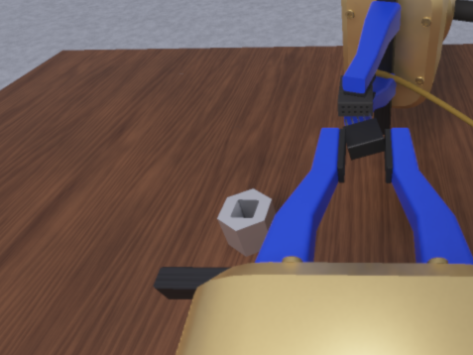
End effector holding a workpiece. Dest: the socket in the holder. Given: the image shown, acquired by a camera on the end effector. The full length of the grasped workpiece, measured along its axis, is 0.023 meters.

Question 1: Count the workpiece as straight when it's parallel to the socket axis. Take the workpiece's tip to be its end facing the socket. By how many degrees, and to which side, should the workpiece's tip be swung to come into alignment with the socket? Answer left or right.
9 degrees, right

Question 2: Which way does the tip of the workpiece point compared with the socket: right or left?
Left

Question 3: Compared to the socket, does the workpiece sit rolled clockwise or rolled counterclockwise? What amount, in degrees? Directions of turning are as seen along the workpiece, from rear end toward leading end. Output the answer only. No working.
12° counterclockwise

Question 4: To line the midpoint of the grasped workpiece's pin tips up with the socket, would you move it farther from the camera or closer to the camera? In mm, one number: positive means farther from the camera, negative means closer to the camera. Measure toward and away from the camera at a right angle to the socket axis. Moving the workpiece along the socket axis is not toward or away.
-2.2

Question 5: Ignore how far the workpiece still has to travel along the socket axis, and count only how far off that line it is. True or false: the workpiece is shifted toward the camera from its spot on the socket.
False

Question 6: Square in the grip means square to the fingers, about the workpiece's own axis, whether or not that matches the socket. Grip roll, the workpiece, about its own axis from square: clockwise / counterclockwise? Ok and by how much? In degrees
12° counterclockwise

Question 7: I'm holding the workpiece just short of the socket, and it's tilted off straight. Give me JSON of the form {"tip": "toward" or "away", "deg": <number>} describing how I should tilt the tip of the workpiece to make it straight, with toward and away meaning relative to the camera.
{"tip": "toward", "deg": 7}

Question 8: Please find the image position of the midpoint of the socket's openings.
(355, 110)

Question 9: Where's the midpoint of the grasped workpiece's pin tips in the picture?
(358, 119)

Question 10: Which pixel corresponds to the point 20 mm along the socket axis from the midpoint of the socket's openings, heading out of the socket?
(354, 139)

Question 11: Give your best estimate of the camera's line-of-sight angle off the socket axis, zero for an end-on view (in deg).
34

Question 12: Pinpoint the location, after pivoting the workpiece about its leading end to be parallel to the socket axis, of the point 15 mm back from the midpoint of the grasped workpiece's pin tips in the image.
(357, 141)

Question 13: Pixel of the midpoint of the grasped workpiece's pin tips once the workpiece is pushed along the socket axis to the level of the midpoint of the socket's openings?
(358, 114)
